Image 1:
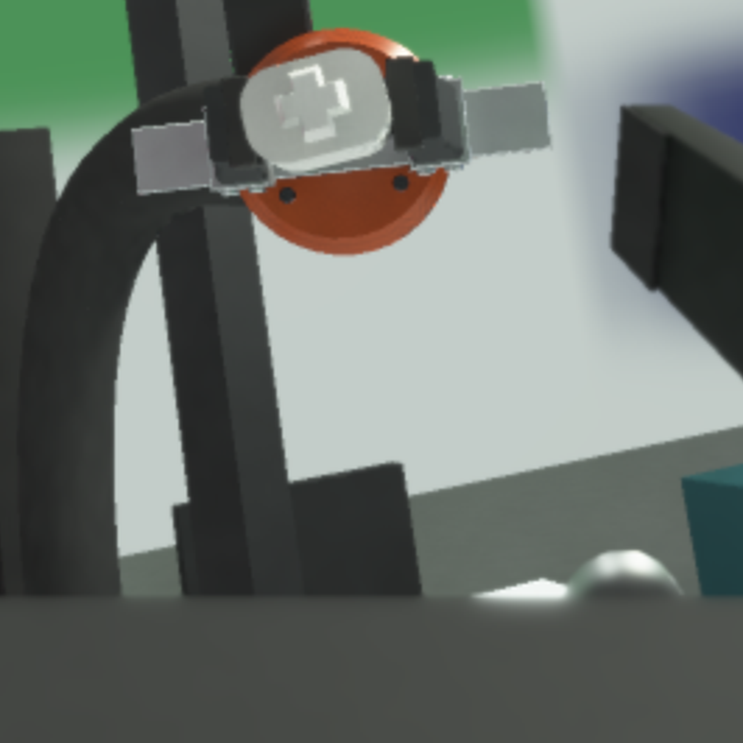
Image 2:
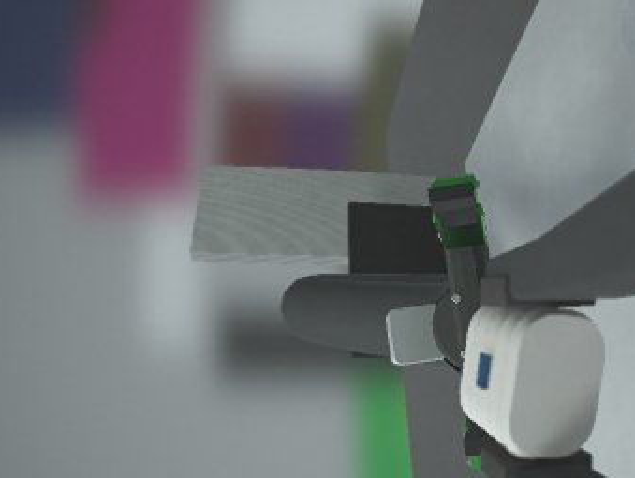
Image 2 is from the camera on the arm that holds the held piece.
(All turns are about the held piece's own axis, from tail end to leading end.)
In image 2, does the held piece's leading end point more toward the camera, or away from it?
away
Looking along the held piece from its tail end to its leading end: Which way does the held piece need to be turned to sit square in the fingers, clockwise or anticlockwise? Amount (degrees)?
anticlockwise, 7 degrees
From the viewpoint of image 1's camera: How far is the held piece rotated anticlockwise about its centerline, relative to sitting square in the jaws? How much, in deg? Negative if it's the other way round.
7
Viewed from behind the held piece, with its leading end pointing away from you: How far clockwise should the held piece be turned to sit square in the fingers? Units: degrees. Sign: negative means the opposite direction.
-7
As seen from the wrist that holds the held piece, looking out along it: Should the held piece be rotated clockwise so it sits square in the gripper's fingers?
no
